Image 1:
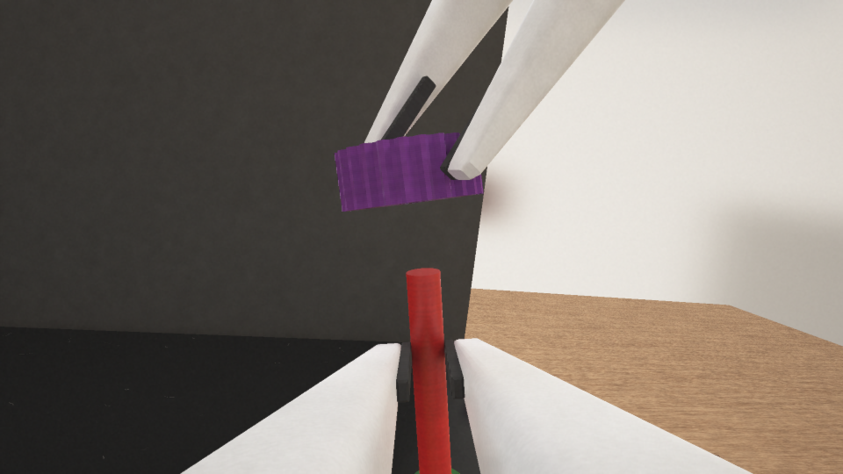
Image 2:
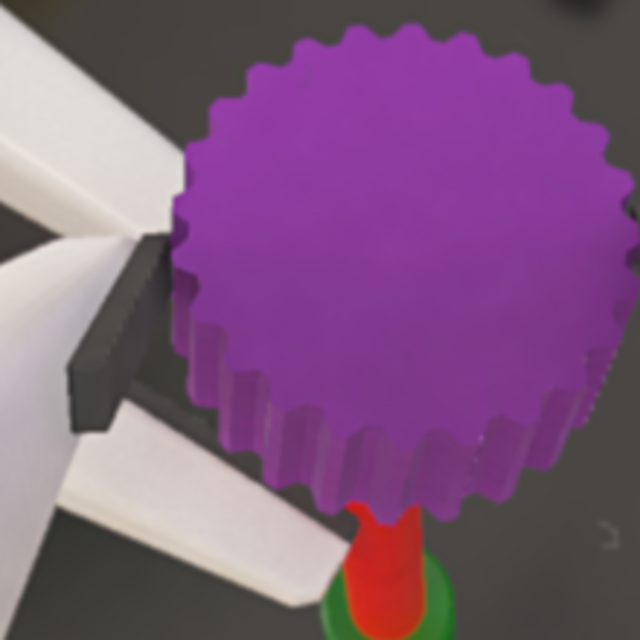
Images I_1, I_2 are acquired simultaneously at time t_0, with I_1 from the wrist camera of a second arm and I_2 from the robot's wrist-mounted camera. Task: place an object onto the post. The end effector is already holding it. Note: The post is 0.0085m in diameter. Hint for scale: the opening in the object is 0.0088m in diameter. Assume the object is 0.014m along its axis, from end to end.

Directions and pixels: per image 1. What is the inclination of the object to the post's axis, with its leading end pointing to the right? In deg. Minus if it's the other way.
4

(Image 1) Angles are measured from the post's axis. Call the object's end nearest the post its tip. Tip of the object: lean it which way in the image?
Left

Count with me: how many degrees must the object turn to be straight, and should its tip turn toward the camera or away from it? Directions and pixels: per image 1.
6 degrees, away from the camera.

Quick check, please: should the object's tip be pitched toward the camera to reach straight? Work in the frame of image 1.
No

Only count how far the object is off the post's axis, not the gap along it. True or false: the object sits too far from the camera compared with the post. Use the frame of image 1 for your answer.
True

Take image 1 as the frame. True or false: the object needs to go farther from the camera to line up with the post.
False

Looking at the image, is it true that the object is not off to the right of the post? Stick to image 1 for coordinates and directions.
Yes

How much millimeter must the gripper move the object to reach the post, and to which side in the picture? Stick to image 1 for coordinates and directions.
1.4 mm to the right
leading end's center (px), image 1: (413, 202)
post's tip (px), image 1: (423, 271)
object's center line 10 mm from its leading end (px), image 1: (407, 162)
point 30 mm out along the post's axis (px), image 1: (415, 149)
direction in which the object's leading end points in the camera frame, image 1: [0.13, 0.99, 0.06]
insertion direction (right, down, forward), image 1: [0.06, 0.99, 0.16]
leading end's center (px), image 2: (391, 305)
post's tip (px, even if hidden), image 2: (364, 394)
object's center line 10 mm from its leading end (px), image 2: (403, 244)
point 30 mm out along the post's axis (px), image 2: (346, 227)
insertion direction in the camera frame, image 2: [0.04, 0.64, 0.77]
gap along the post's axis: 17.1 mm
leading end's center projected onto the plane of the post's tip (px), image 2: (398, 393)
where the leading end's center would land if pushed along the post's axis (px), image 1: (417, 270)
